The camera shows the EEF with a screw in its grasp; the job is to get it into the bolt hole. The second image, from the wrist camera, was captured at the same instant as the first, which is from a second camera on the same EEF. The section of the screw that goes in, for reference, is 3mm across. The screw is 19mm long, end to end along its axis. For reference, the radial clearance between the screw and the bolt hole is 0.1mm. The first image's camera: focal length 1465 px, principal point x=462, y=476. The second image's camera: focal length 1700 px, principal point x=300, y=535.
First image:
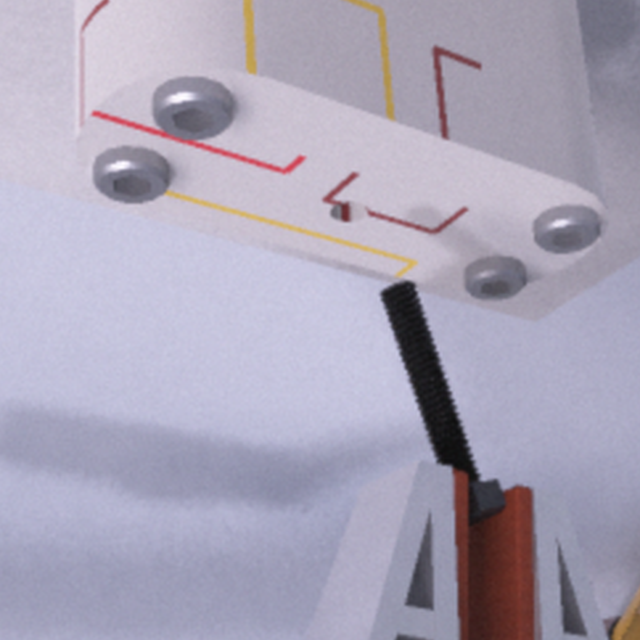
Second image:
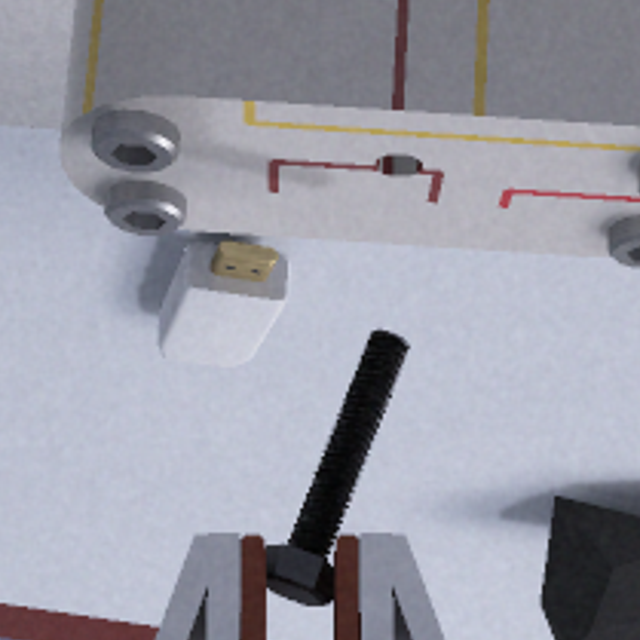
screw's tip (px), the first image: x=396, y=288
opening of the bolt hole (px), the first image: x=349, y=211
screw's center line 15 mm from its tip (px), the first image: x=458, y=470
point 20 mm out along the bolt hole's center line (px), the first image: x=366, y=436
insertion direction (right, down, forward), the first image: [-0.09, -0.93, 0.34]
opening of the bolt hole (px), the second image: x=398, y=165
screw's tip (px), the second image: x=390, y=339
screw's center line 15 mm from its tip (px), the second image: x=312, y=537
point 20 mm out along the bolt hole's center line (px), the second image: x=383, y=453
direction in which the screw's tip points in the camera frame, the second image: [0.36, -0.90, 0.25]
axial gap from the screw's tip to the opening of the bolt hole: 10.0 mm
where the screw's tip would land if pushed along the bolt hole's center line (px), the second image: x=397, y=205
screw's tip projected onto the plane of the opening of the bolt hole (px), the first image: x=386, y=176
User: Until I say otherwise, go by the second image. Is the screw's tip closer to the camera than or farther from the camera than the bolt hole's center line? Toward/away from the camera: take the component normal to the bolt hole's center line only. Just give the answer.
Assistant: farther
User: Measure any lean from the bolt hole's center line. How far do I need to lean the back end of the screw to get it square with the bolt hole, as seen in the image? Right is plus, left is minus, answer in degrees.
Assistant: 17.2°
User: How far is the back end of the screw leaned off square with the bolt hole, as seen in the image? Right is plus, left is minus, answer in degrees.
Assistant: -17.2°
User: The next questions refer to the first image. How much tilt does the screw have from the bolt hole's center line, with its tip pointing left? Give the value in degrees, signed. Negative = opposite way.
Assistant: 13.4
